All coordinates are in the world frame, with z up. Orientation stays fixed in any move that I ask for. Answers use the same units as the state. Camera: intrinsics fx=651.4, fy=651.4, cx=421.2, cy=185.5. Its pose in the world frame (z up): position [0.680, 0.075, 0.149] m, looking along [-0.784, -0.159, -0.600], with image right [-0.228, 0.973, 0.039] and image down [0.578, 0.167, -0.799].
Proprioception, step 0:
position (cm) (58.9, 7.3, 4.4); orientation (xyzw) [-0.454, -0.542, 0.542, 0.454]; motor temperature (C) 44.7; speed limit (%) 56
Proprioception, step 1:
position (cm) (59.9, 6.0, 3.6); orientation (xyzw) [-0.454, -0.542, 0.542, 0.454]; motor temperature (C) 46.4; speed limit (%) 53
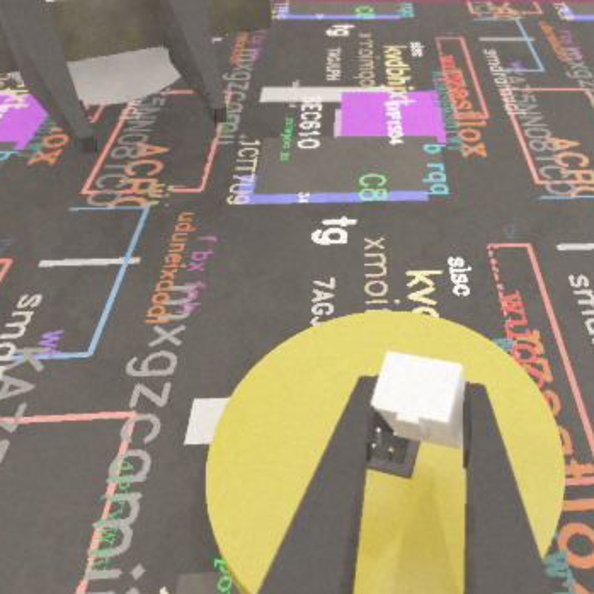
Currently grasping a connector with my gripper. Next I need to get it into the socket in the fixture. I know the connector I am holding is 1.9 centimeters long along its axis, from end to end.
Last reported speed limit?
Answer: 53%

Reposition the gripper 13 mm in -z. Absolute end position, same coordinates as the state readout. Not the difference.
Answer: (59.9, 6.0, 2.3)

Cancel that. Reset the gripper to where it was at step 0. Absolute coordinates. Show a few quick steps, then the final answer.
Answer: Now at (59.9, 6.0, 3.6)
Move by (-1.0, 1.3, 0.8)
x: 59.9 - 1.0 = 58.9
y: 6.0 + 1.3 = 7.3
z: 3.6 + 0.8 = 4.4
Answer: (58.9, 7.3, 4.4)

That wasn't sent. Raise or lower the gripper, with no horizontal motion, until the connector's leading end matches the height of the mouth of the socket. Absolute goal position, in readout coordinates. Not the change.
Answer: (59.9, 6.0, 2.2)
